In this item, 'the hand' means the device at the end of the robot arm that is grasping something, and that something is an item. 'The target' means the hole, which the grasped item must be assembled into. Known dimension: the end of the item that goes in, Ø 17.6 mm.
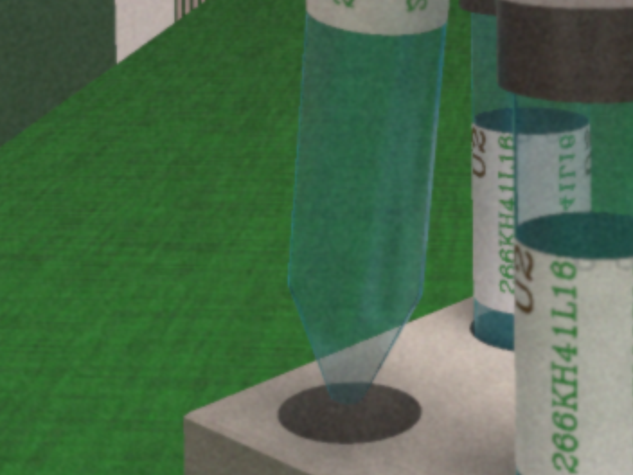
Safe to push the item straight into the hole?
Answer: Not yet. Swing the item's upper end 5° to the left and 9° away from the viewer, pivoting on its leading end. Then guide it straight in.
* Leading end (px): [346, 395]
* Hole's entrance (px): [349, 411]
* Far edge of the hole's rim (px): [349, 382]
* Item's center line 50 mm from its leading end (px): [375, 32]
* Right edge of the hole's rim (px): [421, 409]
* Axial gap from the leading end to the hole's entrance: 2.3 mm
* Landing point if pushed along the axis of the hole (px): [347, 412]
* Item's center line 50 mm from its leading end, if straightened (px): [341, 17]
